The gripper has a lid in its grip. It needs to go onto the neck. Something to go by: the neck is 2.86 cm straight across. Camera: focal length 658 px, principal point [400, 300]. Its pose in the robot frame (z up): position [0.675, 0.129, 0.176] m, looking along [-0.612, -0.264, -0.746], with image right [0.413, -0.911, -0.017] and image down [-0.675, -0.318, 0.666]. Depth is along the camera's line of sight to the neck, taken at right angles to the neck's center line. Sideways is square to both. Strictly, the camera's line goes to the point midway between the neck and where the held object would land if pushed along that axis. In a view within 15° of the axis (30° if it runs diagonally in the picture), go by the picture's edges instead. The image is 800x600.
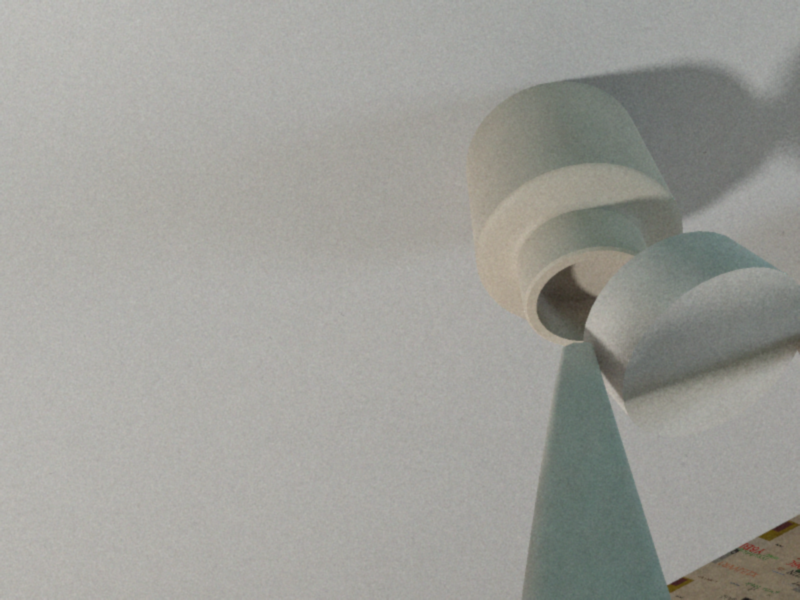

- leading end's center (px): [667, 315]
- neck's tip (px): [592, 302]
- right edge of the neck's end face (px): [658, 280]
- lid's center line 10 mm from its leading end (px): [702, 346]
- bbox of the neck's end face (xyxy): [527, 250, 659, 347]
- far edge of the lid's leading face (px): [686, 373]
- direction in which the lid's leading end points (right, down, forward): [-0.27, -0.51, 0.82]
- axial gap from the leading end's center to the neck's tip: 15.3 mm
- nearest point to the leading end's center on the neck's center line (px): [608, 354]
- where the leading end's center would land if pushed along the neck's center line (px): [645, 263]
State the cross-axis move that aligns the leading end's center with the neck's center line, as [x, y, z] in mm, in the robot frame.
[-13.1, 3.5, 0.0]
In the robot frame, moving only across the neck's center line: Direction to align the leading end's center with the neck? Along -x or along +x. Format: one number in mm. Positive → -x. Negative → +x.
13.1
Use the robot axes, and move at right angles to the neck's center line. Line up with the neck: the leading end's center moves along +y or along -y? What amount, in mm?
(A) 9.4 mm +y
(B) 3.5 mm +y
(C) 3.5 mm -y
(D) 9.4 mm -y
B
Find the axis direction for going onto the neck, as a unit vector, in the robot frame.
[0.00, 0.00, -1.00]
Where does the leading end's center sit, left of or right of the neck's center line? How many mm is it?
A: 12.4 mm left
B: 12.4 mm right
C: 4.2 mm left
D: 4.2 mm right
B
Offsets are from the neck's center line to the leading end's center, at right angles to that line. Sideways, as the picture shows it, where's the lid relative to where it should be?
Too far right
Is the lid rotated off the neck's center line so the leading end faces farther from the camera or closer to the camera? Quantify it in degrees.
1.4° farther
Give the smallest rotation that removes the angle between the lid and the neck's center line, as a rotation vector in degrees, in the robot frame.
[-11, -15, 0]
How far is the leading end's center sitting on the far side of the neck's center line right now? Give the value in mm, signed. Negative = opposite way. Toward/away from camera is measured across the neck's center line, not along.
-5.6
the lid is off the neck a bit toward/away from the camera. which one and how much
toward, 5.6 mm
